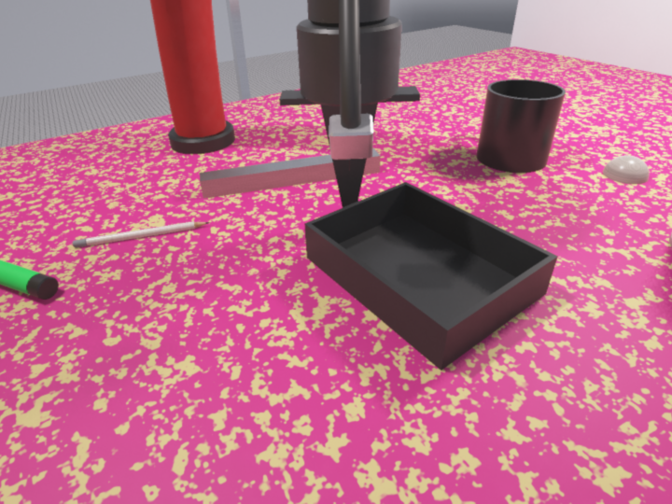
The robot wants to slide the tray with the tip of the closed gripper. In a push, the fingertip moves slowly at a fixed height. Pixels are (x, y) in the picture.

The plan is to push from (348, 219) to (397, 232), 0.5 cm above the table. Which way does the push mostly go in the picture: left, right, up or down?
right

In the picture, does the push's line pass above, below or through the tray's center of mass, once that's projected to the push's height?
Above it

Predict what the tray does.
It slides, and turns clockwise by about 15° (seen from above).
